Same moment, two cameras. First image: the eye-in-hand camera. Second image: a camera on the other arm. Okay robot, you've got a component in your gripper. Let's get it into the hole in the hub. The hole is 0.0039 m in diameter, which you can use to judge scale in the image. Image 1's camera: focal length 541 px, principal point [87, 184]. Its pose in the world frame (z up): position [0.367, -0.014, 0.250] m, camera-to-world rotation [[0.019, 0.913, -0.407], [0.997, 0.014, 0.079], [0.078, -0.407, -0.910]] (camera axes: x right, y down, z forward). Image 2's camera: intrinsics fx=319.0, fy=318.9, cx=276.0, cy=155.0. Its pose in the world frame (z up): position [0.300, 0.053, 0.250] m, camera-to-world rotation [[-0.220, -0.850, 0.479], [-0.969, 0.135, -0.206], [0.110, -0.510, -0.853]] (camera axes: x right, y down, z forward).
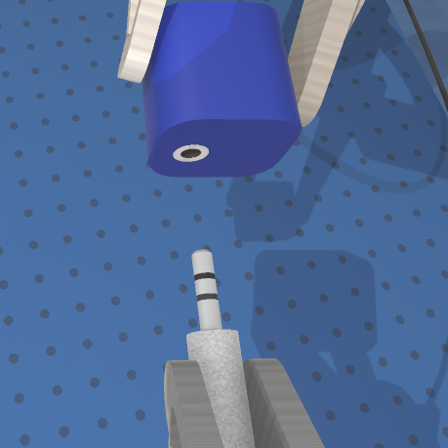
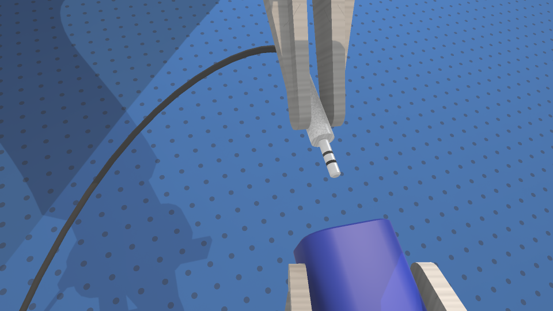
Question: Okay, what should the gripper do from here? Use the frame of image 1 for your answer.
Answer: It's lined up and straight, so guide it straight in.
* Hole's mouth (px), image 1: [190, 153]
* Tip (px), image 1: [201, 251]
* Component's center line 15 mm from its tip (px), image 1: [212, 339]
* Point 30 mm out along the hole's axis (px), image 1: [208, 313]
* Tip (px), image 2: [336, 176]
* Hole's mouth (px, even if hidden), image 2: [356, 233]
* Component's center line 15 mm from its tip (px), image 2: [321, 138]
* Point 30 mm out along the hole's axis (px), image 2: [326, 148]
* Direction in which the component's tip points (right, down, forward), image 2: [0.24, 0.85, -0.47]
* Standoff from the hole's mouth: 19.3 mm
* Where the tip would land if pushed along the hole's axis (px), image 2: [356, 233]
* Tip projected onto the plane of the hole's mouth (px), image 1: [190, 153]
